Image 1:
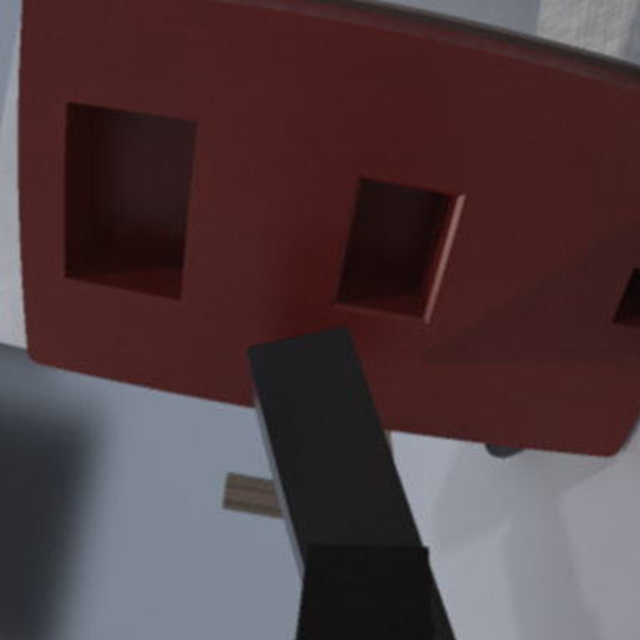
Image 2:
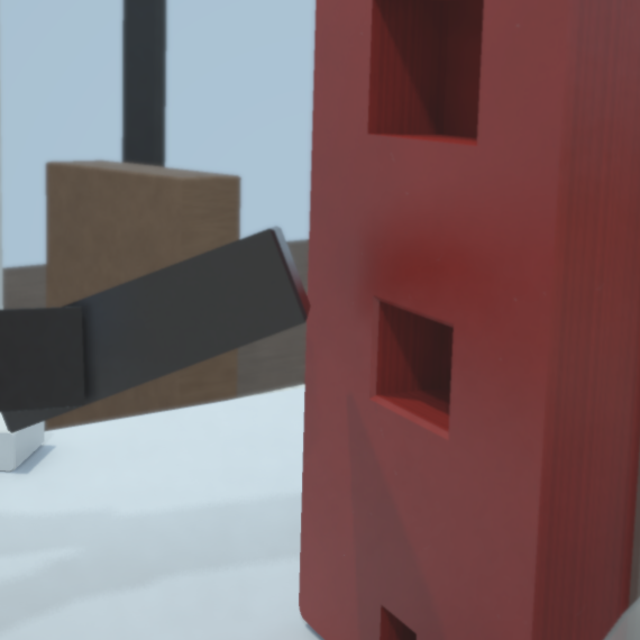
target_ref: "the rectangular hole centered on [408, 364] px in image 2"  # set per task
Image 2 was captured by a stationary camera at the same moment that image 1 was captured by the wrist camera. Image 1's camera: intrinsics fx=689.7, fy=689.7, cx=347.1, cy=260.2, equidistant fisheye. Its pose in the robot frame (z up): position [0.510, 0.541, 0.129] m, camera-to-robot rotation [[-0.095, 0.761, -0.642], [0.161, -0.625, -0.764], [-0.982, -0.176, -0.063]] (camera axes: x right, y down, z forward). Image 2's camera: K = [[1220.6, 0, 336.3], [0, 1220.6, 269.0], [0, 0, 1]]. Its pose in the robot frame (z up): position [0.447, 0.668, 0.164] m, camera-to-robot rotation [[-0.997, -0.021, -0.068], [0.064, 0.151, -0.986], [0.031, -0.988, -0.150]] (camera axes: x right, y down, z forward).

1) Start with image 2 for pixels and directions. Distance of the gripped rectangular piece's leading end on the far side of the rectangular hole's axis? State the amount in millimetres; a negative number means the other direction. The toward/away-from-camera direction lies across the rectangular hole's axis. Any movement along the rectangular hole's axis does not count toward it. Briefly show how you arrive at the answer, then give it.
Image 2: tip at (293, 270), rectangular hole at (408, 364)
Image 1: tip at (297, 369), rectangular hole at (395, 253)
Let g be the gap along the axis, d the offset away from image 2's camera, and s the offset downward in image 2
s ≈ -20.4 mm
In image 2 it looks 22.0 mm out along the axis: 0.87 g + 0.49 d + 0.02 s = 22.0
In image 1 it looks 22.3 mm out along the axis: 0.46 g + 0.89 d + 0.07 s = 22.3
Solving: g = 15.2 mm, d = 18.8 mm
So: 18.8

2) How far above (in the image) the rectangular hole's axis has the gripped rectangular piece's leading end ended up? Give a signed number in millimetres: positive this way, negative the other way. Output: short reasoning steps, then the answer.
Tip at (293, 270), rectangular hole at (408, 364)
Gap along the axis ≈ 15.3 mm
Pushed straight in, it lands at (359, 267)
Its miss has a component of 99.4 px up in the image
Scale that way ≈ 4.87 px/mm
Offset = 99.4 / 4.87 = 20.4 mm
So: 20.4

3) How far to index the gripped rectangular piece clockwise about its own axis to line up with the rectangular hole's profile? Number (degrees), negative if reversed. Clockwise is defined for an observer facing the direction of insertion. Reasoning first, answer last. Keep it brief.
Across its tip, its midline runs from (278, 228) to (309, 311)
Matched to the rectangular hole, that would run from (278, 229) to (309, 309)
So it's rolled about 11° counterclockwise
So: 11

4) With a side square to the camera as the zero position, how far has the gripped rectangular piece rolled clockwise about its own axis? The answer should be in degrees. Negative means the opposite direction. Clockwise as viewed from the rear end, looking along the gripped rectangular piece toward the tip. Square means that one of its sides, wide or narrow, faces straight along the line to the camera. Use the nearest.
2

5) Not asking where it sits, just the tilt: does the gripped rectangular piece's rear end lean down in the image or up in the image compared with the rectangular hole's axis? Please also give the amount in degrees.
17° down

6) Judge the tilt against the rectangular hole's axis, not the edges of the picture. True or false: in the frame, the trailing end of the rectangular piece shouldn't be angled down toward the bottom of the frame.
True

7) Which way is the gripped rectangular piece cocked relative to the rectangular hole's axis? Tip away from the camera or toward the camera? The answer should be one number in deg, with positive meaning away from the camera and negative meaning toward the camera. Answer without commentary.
-28

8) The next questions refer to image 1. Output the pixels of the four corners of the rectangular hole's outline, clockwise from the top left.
(361, 179), (459, 198), (424, 320), (335, 305)

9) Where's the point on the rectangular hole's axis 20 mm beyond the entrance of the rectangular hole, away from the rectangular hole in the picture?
(398, 303)

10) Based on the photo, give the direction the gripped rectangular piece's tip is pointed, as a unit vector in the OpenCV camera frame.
[-0.28, -0.79, 0.55]

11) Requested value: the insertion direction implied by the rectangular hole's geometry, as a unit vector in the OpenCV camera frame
[0.03, -0.47, 0.88]

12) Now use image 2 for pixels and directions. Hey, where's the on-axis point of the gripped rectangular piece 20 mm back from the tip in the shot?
(203, 304)

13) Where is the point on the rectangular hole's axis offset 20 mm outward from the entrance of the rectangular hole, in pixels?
(317, 371)

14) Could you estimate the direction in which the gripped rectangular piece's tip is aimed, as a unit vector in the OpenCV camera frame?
[0.94, -0.35, -0.02]

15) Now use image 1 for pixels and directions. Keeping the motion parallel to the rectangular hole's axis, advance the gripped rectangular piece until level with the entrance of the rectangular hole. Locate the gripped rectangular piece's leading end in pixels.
(303, 329)

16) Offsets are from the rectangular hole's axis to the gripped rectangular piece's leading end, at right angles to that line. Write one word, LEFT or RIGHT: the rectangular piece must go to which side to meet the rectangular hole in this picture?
RIGHT

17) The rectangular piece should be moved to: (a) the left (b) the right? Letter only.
b
